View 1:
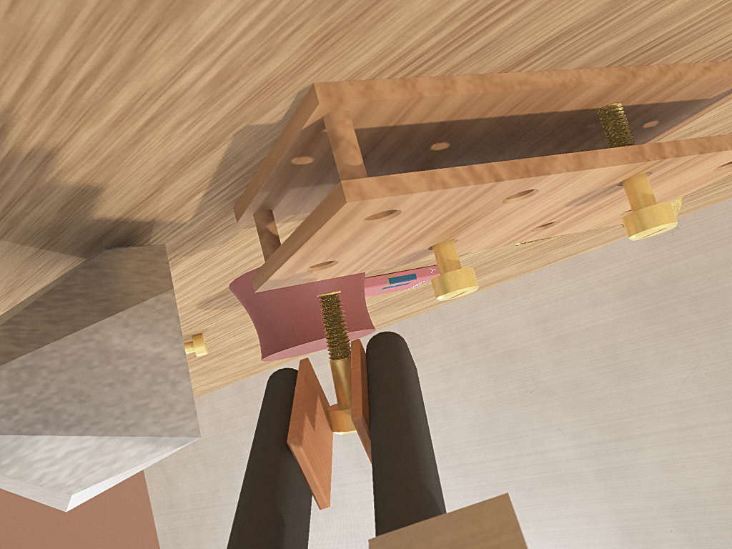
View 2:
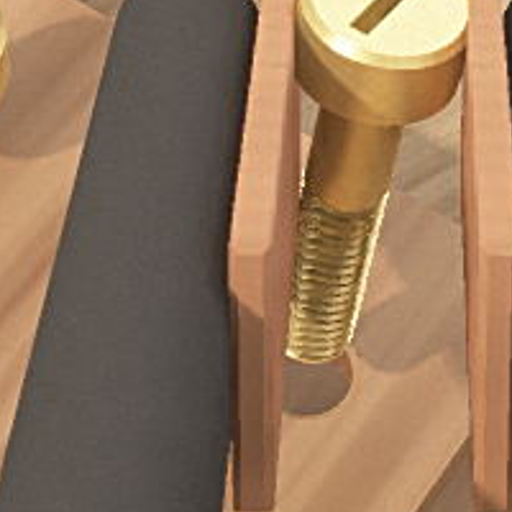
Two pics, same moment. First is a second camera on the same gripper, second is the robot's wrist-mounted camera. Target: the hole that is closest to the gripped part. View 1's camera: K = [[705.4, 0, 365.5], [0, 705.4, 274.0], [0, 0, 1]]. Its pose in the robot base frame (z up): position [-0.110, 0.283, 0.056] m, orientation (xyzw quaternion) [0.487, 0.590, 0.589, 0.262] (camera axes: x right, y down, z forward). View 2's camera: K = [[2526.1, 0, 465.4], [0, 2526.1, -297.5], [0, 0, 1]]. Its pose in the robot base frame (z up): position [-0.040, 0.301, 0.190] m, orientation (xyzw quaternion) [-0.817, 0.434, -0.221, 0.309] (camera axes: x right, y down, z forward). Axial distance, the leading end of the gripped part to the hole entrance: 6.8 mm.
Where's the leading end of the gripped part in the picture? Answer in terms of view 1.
(328, 292)
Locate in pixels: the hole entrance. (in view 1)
(322, 266)
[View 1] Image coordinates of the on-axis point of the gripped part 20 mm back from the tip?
(344, 375)
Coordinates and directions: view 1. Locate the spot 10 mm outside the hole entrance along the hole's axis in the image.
(332, 306)
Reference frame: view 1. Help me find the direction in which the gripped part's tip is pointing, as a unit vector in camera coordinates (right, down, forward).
[-0.19, -0.98, -0.01]
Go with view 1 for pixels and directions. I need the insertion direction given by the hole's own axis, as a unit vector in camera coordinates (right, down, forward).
[-0.26, -0.95, 0.17]
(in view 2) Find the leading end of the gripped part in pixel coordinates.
(310, 332)
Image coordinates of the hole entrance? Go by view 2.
(306, 368)
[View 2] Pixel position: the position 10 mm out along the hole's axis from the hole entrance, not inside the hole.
(313, 296)
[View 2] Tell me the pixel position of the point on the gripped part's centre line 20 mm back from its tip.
(356, 136)
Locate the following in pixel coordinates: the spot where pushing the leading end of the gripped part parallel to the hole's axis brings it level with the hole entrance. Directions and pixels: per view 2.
(305, 380)
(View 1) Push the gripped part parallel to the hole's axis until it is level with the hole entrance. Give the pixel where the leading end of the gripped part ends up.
(321, 265)
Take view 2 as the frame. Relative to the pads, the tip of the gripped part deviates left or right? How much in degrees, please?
10° left
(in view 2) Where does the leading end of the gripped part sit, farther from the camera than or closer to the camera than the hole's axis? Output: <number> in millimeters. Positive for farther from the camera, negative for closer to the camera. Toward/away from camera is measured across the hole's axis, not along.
-1.0
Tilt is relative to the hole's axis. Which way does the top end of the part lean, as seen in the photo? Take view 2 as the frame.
Right
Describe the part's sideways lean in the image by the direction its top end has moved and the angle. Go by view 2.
Right, 5°
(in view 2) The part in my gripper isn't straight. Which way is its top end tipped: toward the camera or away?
Away from the camera.
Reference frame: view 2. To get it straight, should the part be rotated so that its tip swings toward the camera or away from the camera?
Away from the camera
